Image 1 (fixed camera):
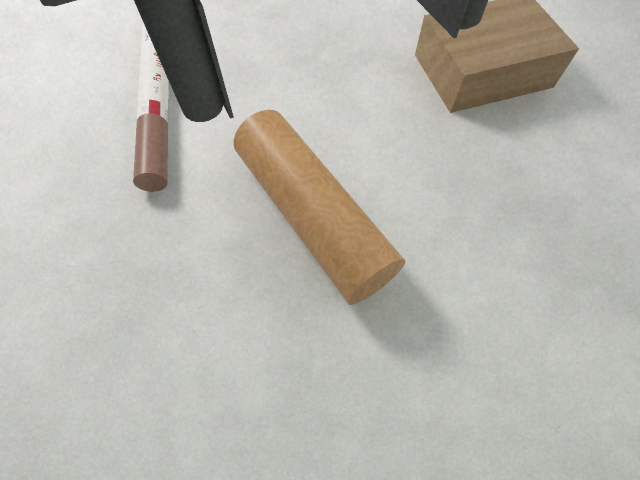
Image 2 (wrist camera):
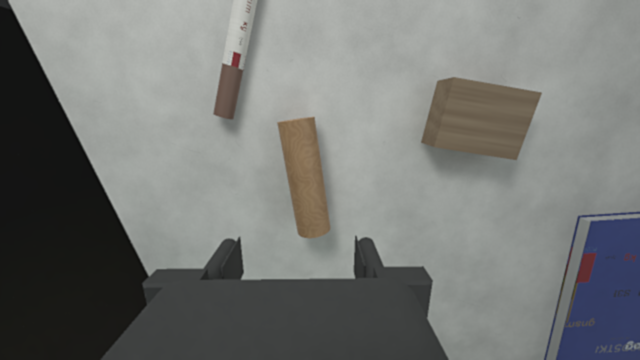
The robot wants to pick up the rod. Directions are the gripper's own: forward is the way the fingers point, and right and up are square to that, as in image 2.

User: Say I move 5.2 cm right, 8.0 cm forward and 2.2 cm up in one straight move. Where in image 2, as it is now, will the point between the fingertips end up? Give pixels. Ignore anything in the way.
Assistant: (368, 174)

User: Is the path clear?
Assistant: Yes.

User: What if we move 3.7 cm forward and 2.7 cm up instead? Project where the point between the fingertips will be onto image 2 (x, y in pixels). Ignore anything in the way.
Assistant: (301, 184)

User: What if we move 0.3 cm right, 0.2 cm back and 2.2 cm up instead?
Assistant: (302, 217)

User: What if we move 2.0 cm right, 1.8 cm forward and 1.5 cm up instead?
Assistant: (334, 213)

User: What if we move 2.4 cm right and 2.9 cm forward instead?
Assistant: (338, 228)

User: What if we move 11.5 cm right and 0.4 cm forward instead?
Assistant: (507, 247)

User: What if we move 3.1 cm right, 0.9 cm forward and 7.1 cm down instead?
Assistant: (350, 343)

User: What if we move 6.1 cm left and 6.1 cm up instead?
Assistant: (162, 139)

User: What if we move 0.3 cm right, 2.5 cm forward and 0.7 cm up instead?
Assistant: (305, 221)
